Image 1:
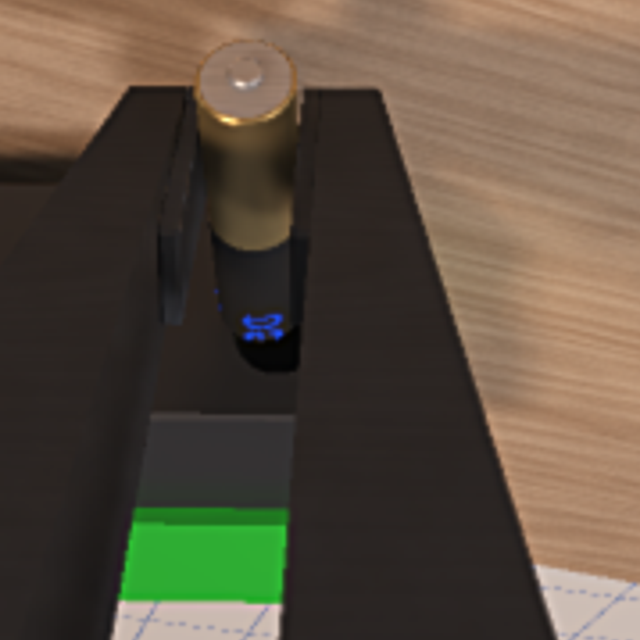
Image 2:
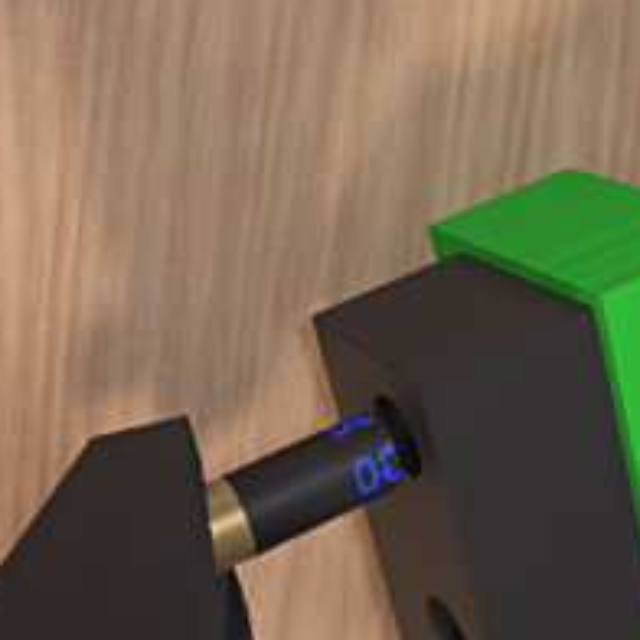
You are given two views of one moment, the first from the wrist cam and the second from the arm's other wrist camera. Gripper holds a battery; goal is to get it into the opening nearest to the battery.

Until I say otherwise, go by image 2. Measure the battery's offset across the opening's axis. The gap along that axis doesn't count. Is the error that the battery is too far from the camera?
Yes

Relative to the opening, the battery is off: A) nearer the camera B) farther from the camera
B

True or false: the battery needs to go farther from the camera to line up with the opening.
False

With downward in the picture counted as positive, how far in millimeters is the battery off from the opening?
+0.6 mm

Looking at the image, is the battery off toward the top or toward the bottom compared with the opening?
It's off toward the bottom of the image.
